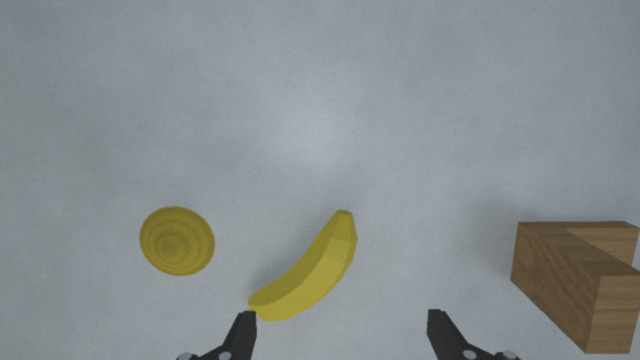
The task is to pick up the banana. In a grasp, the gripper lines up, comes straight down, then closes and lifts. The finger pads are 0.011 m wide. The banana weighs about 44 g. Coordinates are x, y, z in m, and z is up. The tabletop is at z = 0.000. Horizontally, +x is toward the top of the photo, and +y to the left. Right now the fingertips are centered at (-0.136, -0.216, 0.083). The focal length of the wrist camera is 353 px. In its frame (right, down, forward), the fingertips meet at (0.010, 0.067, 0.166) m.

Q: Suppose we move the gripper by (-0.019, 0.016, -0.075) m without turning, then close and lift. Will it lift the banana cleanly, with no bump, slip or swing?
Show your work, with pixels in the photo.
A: Open fingertips: (252, 278) and (368, 277)
Their height above the table: 0.008 m
Way in: clear.
The fingers overlap it by 0.019 m from their tips.
Width at the pads: 0.034 m
Once gripped, the pads press on it head-on.
Weight: about 44 g
Center of mass: (307, 276), 0.004 m horizontally from the middle of where it's gripped
The pads can hold that.
Answer: Yes

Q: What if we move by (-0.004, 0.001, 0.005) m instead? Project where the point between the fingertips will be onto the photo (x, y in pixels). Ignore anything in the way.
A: (340, 336)

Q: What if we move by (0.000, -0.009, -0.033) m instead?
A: (354, 284)

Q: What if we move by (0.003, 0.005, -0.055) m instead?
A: (328, 261)

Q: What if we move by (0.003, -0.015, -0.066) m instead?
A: (358, 254)
